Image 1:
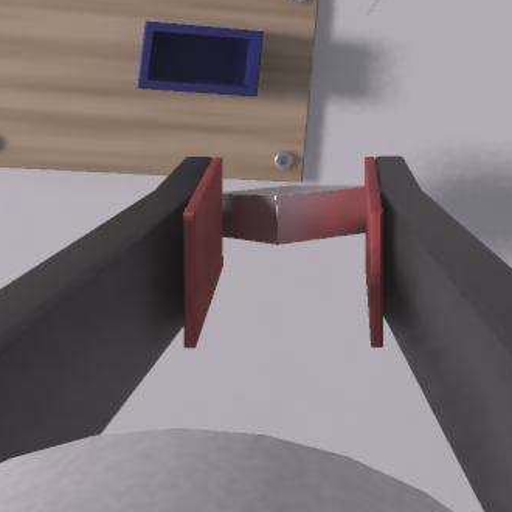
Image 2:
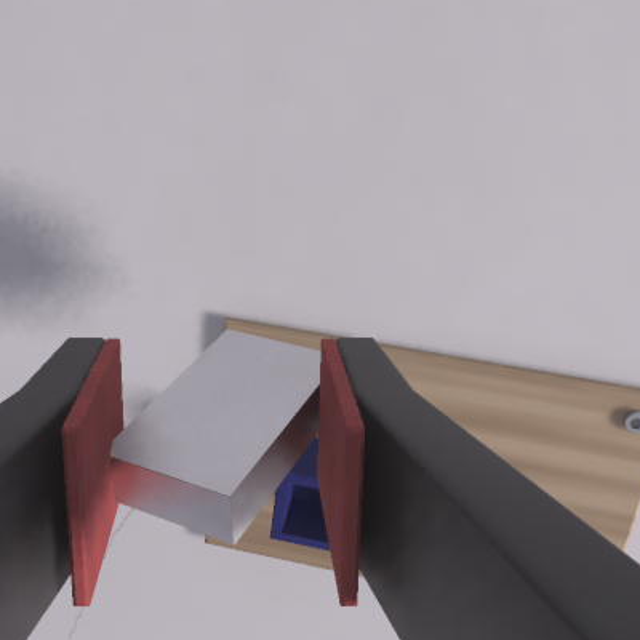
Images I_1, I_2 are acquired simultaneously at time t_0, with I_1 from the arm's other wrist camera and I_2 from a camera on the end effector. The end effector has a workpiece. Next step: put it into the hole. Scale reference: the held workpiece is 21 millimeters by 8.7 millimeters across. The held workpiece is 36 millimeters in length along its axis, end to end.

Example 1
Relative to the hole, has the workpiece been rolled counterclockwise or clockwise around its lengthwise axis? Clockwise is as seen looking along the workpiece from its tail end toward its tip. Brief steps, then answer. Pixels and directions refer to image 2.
Across its tip, its midline runs from (229, 350) to (342, 378)
Matched to the hole, that would run from (229, 344) to (341, 383)
So it's rolled about 6° counterclockwise
Answer: Counterclockwise
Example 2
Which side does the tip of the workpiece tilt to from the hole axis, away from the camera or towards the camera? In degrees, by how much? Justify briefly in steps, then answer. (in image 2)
Tip at (284, 363)
30 mm back along its center line: (187, 472)
If it were straight, that would be at (245, 457)
The difference has a component of 38.3 px away from the camera
At about 6.05 px/mm, that's 38.3 / 6.05 = 6.3 mm
Its tail end leans asin(6.3 / 30) = 12° that way, so its tip points towards the camera
Answer: 12° towards
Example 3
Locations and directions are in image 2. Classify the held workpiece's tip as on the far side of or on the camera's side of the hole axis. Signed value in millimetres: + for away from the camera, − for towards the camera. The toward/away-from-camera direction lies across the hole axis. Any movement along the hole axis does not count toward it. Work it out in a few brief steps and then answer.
Tip at (284, 363), hole at (347, 521)
Gap along the axis ≈ 5.3 mm
Pushed straight in, it lands at (289, 350)
Its miss has a component of 147.9 px towards the camera
Scale that way ≈ 4.84 px/mm
Offset = 147.9 / 4.84 = 30.6 mm
Answer: -30.6
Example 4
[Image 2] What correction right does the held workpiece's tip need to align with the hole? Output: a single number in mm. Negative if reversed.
17.8
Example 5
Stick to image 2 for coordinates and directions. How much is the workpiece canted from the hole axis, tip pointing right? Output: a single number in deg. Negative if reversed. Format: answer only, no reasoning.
15
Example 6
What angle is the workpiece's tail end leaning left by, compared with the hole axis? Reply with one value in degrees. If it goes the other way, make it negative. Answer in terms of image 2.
15
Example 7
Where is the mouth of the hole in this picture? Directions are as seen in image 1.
(201, 59)
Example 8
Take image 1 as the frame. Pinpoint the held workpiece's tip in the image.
(252, 209)
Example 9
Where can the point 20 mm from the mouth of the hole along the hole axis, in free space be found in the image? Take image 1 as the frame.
(207, 63)
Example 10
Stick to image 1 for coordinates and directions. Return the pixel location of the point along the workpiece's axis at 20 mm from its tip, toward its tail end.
(290, 211)
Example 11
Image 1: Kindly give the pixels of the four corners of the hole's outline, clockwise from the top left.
(153, 30), (254, 39), (249, 87), (147, 80)
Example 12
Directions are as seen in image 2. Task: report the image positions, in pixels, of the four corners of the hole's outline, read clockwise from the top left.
(287, 483), (417, 509), (406, 559), (281, 533)
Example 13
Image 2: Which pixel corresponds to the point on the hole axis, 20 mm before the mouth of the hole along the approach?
(334, 592)
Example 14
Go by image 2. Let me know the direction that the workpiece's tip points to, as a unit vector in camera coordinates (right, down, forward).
[0.49, -0.48, 0.73]
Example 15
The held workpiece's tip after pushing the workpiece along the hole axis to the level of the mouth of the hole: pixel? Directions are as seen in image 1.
(249, 204)
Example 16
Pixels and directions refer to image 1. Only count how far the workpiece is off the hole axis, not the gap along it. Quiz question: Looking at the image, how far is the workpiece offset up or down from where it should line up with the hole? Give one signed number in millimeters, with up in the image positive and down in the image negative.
-33.4 mm
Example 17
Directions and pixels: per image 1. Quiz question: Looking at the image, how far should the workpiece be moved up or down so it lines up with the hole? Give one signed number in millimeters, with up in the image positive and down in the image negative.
+33.4 mm
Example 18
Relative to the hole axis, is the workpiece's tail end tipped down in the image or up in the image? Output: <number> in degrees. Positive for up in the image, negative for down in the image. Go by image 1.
9
